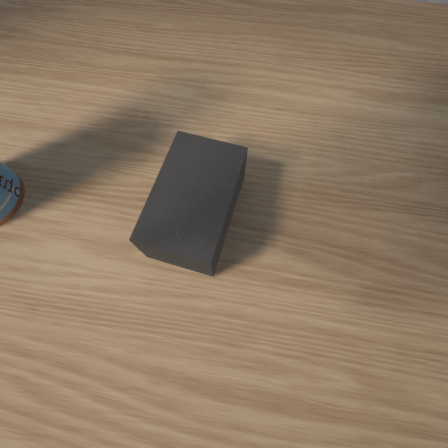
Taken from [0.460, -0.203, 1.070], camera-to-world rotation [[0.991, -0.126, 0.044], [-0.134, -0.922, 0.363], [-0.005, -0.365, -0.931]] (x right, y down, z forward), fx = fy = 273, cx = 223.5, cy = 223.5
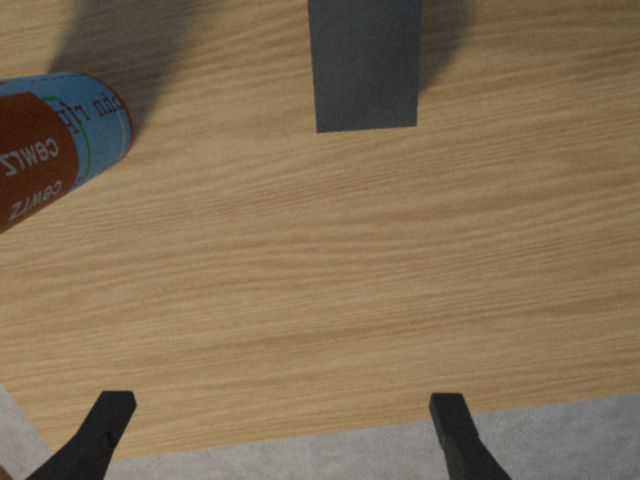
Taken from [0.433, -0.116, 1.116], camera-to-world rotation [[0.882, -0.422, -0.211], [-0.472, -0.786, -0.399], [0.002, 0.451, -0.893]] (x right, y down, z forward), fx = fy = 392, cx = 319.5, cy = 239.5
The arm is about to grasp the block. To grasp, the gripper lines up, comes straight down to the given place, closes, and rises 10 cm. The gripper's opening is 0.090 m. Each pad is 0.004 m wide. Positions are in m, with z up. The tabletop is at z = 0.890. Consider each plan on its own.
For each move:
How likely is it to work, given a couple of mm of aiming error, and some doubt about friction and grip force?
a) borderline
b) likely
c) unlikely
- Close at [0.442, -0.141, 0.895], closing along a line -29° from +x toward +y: b
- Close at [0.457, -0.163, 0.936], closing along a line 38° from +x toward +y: c
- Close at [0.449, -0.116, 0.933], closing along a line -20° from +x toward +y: c
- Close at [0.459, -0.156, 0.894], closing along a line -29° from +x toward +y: a
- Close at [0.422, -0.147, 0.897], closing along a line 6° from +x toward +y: c
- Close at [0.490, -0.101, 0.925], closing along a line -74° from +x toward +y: c
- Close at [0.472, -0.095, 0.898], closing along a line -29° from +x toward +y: b
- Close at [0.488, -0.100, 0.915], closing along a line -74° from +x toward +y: c
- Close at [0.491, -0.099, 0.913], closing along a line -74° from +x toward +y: c
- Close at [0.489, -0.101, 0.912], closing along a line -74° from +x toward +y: c
